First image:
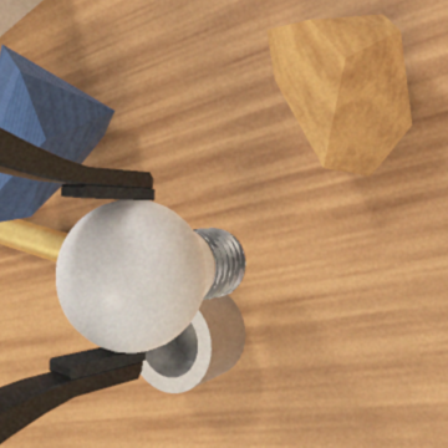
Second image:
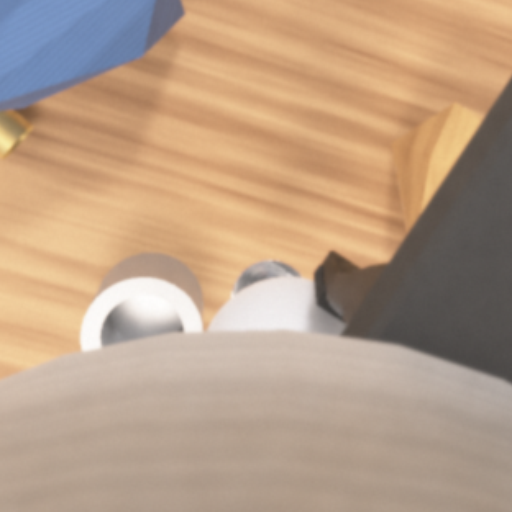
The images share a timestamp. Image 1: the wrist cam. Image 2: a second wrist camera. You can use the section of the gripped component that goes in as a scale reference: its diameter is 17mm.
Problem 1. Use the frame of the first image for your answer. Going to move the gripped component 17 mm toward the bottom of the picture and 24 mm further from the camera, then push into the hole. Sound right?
Yes. It's already straight, so go ahead.
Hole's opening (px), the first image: (168, 342)
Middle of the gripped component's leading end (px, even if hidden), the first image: (217, 261)
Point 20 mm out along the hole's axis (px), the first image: (123, 357)
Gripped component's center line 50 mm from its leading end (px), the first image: (84, 280)
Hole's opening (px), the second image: (142, 336)
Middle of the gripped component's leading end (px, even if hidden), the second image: (269, 295)
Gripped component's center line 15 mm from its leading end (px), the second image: (275, 322)
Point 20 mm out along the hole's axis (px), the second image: (132, 376)
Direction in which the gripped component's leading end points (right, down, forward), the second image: [-0.13, -0.07, 0.99]
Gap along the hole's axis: 7 mm
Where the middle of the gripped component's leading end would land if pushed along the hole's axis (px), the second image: (266, 285)
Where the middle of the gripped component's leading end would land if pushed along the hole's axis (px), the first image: (229, 259)
